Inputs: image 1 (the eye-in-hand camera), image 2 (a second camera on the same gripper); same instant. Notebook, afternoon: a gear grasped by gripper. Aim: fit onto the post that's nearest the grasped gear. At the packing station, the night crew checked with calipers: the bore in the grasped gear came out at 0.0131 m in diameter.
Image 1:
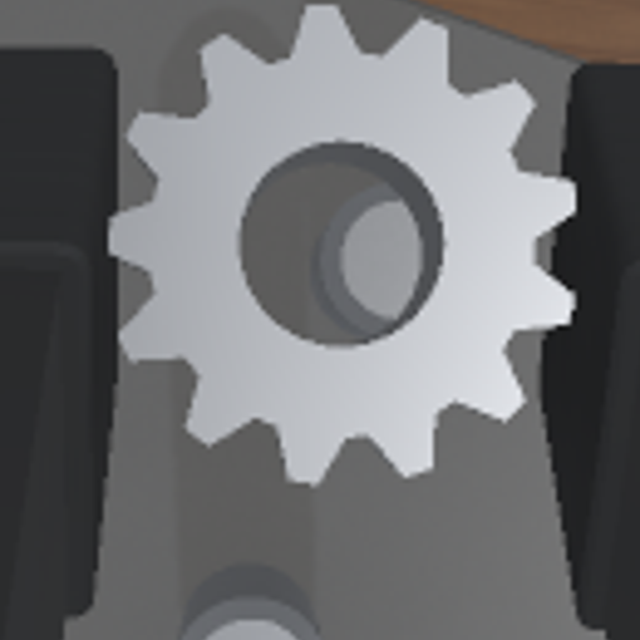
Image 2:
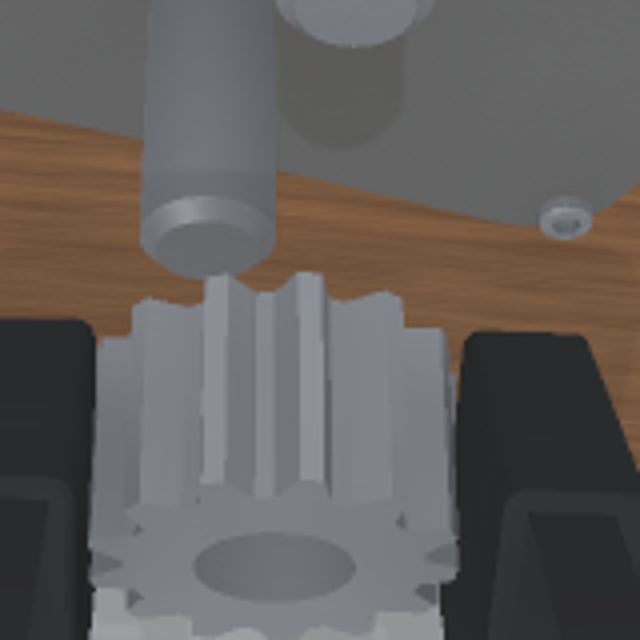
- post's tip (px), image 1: (400, 259)
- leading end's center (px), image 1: (330, 254)
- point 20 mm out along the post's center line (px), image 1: (421, 249)
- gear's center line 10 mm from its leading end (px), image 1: (336, 249)
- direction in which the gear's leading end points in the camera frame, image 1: [0.04, 0.02, 1.00]
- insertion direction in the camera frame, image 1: [0.04, 0.02, 1.00]
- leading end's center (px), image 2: (274, 372)
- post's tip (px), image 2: (207, 251)
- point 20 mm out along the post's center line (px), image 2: (203, 448)
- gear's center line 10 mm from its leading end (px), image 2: (274, 476)
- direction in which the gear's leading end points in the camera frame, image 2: [0.04, -0.89, 0.45]
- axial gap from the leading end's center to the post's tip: 12.6 mm
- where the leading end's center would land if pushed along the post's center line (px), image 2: (274, 251)
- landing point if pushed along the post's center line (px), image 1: (323, 260)
